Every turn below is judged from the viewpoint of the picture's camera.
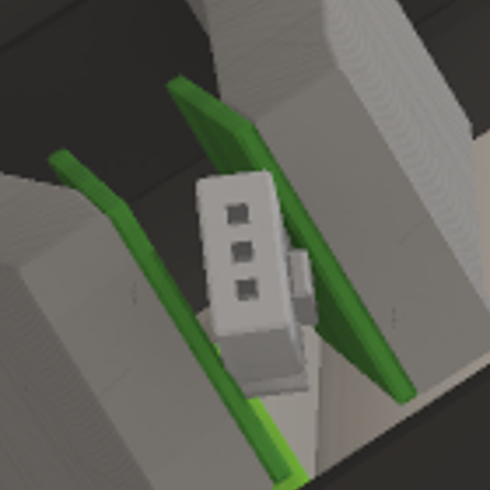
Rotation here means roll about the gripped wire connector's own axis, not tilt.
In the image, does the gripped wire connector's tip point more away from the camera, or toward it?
Toward
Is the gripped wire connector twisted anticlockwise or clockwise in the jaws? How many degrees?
Clockwise, 25 degrees
